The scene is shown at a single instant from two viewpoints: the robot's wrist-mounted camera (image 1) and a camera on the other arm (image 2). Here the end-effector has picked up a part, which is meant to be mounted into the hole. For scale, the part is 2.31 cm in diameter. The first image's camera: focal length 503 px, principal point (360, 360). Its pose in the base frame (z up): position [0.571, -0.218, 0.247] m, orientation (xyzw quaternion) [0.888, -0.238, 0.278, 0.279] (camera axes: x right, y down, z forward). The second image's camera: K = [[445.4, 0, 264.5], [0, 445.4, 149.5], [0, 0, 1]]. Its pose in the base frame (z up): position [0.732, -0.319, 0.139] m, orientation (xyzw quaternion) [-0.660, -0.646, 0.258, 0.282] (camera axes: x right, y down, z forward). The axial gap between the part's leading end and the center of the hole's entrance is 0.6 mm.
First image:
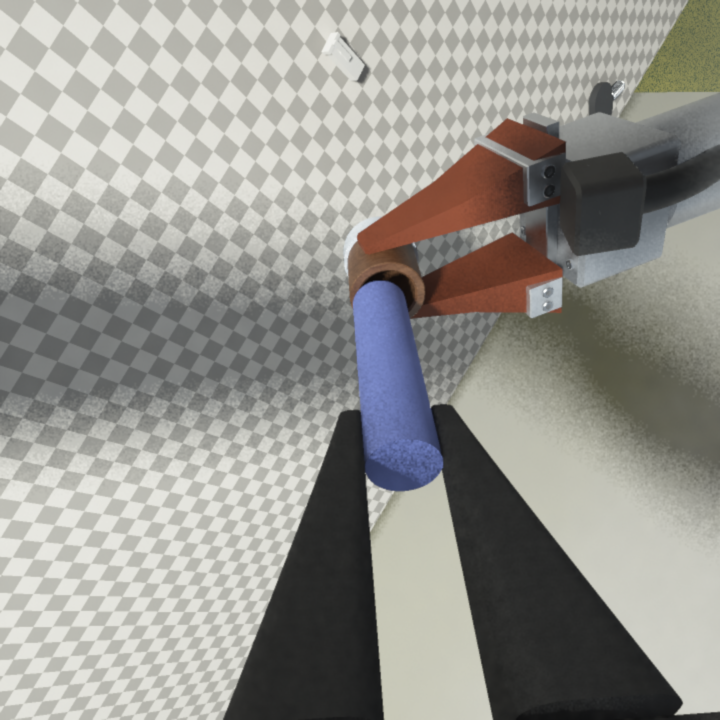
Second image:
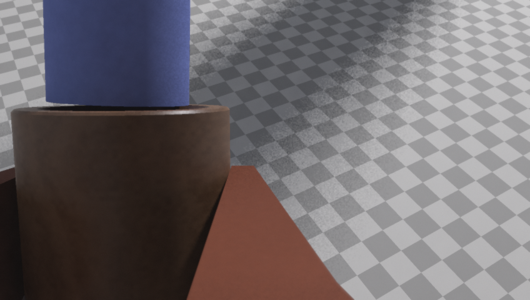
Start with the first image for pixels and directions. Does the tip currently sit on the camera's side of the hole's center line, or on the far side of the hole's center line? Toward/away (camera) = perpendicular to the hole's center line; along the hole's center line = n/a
Far side

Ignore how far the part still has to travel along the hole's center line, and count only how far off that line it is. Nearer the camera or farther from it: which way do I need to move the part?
Nearer the camera.

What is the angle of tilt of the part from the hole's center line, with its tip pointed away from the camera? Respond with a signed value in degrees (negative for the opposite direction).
2

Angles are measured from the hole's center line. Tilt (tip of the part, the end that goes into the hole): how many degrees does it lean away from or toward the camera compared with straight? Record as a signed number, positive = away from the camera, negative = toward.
2°
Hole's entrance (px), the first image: (387, 296)
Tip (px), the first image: (379, 304)
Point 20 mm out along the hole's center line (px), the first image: (392, 323)
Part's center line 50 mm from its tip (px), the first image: (390, 375)
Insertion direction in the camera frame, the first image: [-0.05, -0.64, 0.77]
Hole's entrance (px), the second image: (127, 107)
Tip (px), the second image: (120, 102)
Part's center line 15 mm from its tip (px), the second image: (120, 12)
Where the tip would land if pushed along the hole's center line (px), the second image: (120, 106)
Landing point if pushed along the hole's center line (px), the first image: (379, 303)
